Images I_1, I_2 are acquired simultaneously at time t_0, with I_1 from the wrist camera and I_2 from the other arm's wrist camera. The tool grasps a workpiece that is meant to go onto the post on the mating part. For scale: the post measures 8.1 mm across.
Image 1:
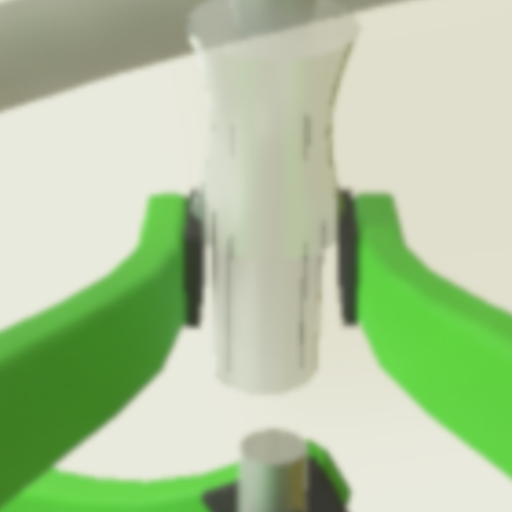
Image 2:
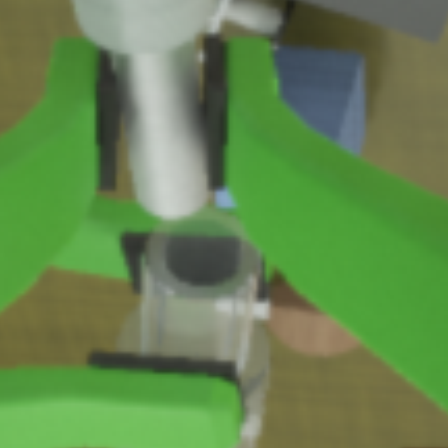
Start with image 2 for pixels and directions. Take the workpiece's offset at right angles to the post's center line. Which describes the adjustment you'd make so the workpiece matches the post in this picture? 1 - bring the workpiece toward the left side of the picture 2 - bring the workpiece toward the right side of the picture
1
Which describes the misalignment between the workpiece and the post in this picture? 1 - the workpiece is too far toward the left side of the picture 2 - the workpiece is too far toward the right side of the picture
2
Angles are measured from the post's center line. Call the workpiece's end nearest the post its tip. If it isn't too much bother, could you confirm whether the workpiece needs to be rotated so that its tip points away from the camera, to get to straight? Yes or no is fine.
Yes
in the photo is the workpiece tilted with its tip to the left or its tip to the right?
right
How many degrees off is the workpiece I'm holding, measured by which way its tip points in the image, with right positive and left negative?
7°
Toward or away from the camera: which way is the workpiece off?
Toward the camera
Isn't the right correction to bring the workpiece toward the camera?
No
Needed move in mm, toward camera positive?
-1.7 mm
